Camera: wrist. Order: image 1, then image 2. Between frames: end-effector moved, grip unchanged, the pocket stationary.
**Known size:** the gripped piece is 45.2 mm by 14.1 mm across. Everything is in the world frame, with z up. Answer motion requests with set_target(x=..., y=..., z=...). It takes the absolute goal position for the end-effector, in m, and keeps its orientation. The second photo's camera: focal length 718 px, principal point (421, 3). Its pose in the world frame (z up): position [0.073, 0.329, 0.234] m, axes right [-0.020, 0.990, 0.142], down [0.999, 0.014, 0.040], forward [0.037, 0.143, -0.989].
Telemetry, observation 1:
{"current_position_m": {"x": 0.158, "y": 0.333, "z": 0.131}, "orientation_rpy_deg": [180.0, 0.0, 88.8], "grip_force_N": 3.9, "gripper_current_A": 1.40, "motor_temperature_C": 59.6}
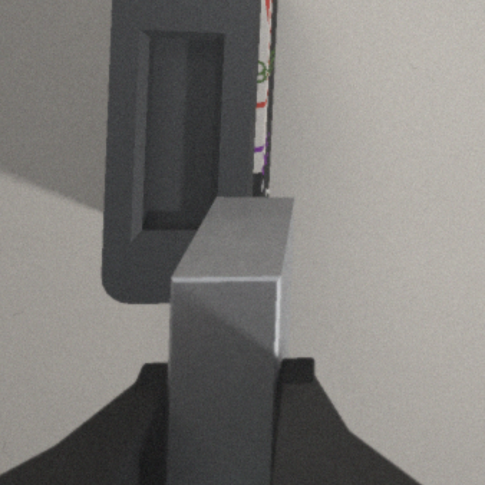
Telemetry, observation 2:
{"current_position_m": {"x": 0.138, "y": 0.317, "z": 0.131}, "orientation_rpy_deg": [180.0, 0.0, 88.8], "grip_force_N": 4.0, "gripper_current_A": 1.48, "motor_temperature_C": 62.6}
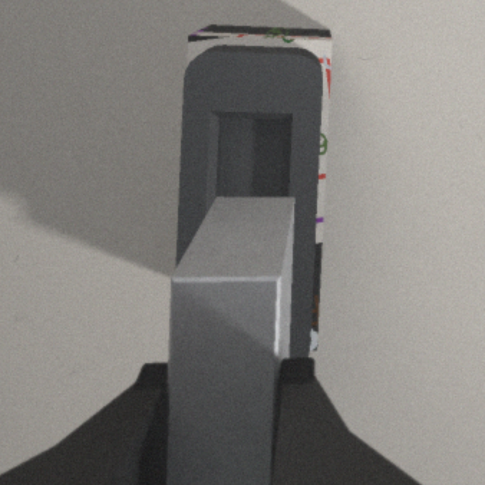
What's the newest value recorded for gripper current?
1.48 A
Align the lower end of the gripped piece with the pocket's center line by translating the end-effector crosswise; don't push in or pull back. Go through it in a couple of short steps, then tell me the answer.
Now at {"x": 0.138, "y": 0.317, "z": 0.131}
Move by {"x": -0.005, "y": -0.005, "z": 0.000}
x: 0.138 - 0.005 = 0.133
y: 0.317 - 0.005 = 0.312
z: 0.131 + 0.000 = 0.131
So: set_target(x=0.133, y=0.312, z=0.131)
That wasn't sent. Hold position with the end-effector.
set_target(x=0.138, y=0.317, z=0.131)
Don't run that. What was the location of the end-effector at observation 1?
{"x": 0.158, "y": 0.333, "z": 0.131}
